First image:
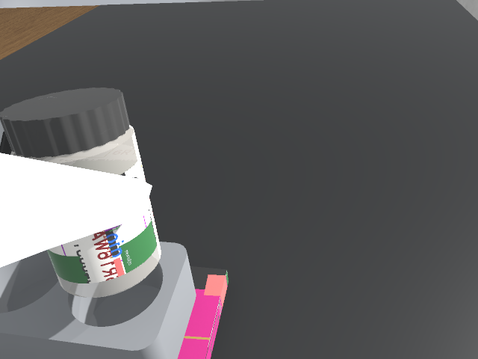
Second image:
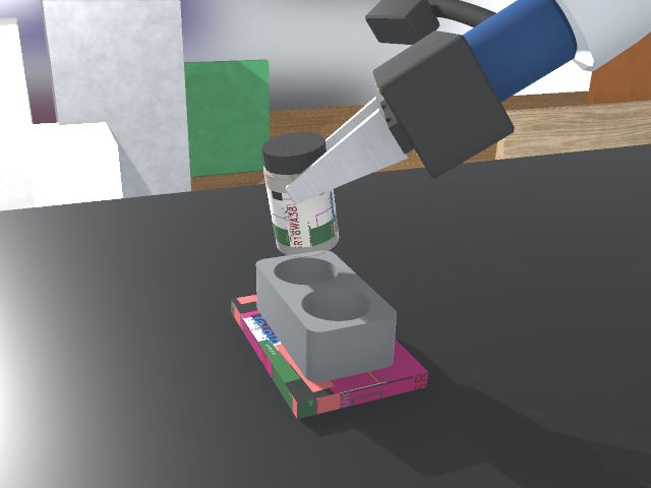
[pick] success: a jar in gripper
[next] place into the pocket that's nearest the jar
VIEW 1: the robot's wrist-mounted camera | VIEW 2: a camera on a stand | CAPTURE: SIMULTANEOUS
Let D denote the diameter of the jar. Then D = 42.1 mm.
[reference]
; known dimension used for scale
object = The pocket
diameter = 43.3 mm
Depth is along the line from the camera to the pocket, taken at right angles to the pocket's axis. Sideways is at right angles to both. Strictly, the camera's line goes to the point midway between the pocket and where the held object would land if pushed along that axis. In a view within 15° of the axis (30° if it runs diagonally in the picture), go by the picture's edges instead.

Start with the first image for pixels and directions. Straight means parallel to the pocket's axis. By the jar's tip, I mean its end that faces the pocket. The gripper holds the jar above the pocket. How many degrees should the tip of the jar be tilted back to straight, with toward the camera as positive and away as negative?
-10°

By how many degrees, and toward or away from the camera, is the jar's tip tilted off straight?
10 degrees, toward the camera.

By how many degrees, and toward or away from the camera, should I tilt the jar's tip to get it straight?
10 degrees, away from the camera.

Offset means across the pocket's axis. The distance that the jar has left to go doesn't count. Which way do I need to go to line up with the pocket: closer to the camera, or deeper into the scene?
Deeper into the scene.

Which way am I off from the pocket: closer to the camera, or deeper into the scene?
Closer to the camera.

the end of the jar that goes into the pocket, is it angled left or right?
left

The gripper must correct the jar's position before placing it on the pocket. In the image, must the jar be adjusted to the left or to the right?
To the left
